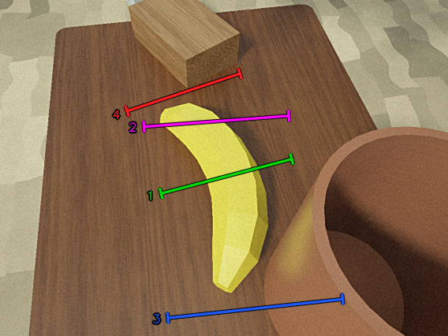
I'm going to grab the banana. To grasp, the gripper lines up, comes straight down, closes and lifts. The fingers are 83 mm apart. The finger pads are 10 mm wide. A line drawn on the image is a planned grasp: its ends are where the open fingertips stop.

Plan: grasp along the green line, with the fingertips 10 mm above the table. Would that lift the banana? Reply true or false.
true
